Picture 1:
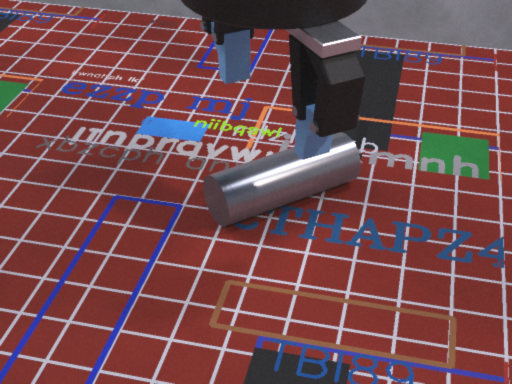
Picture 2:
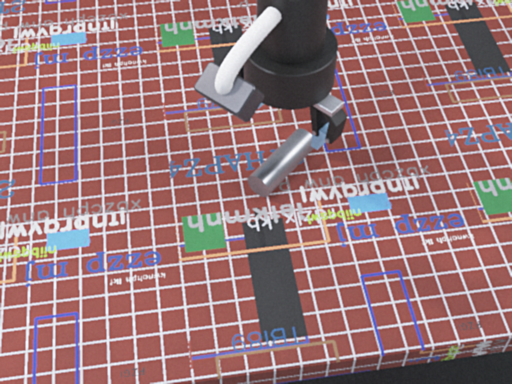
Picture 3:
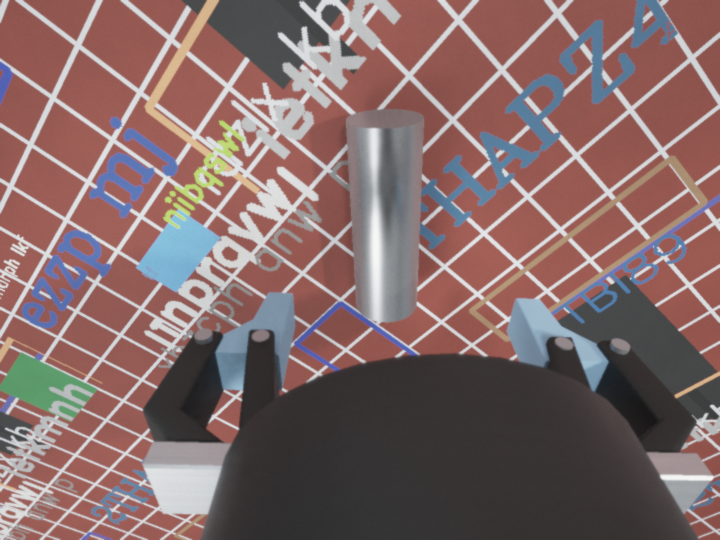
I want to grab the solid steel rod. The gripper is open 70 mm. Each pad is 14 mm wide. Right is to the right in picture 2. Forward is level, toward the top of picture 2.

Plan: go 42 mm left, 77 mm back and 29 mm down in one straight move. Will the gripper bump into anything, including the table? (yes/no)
no
